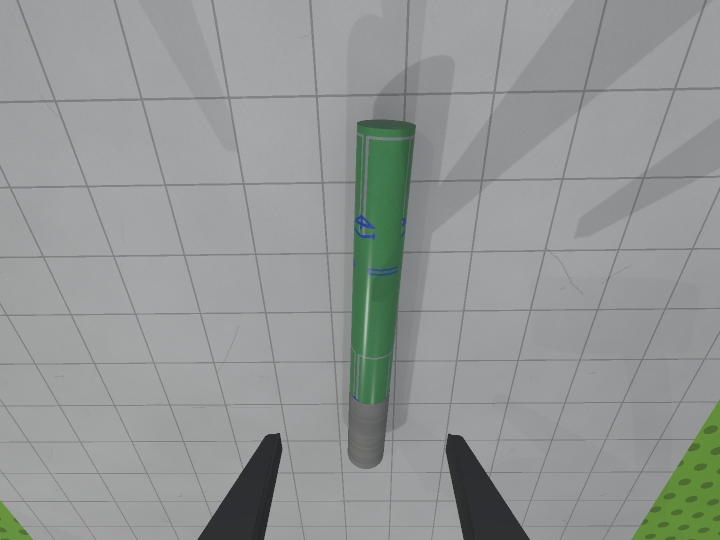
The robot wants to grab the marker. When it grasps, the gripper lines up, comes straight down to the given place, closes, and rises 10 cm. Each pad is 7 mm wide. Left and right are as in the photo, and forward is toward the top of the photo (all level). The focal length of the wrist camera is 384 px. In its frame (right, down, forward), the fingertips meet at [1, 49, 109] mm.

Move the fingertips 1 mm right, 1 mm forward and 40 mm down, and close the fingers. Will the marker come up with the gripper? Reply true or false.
true
